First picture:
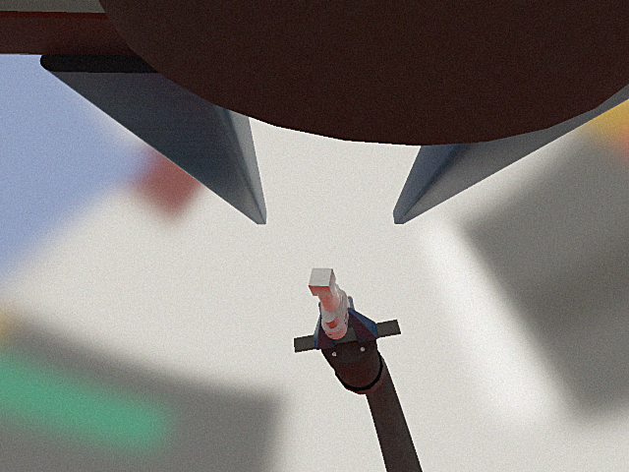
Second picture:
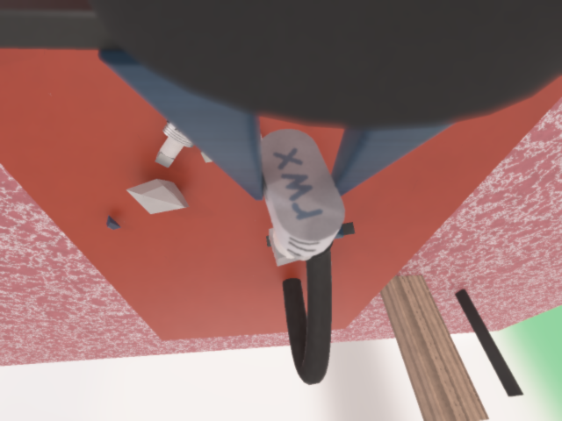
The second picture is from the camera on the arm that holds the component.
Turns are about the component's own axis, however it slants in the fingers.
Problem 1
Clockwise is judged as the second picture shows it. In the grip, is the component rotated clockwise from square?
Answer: No
